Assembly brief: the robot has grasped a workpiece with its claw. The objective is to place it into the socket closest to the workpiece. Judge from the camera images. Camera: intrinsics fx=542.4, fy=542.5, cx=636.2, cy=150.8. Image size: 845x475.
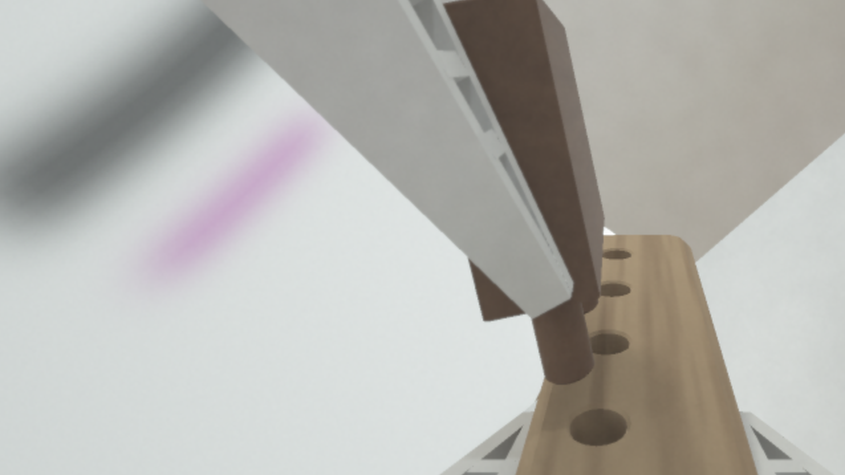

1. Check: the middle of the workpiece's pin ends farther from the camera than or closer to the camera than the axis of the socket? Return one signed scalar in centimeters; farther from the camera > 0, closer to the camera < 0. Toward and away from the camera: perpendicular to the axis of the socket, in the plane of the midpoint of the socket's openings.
0.4
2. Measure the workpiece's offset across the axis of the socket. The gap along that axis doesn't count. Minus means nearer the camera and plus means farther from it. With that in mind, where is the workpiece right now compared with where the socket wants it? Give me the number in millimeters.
+4 mm
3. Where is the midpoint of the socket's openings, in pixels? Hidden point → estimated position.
(603, 377)
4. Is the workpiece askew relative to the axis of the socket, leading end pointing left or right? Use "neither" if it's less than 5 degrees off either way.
Right
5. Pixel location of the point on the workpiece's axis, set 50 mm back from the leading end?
(510, 43)
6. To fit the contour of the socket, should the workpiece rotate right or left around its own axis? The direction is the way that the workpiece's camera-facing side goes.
Left
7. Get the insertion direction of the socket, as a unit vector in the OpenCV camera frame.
[0.00, 0.99, 0.16]
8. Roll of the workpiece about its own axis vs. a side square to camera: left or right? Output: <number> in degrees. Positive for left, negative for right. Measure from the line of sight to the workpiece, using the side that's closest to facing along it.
9
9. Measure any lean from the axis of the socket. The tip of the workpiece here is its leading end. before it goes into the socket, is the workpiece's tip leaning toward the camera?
yes
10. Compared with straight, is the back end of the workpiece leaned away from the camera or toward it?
Away from the camera
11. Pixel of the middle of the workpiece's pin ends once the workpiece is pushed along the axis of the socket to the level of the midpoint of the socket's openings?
(576, 364)
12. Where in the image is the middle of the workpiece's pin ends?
(575, 336)
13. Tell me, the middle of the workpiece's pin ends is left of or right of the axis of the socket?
Left
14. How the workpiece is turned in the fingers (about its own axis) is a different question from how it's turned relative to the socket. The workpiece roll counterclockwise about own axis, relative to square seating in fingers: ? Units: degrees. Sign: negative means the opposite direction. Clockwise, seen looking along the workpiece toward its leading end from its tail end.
0
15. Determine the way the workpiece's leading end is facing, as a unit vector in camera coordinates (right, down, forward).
[0.19, 0.97, 0.12]
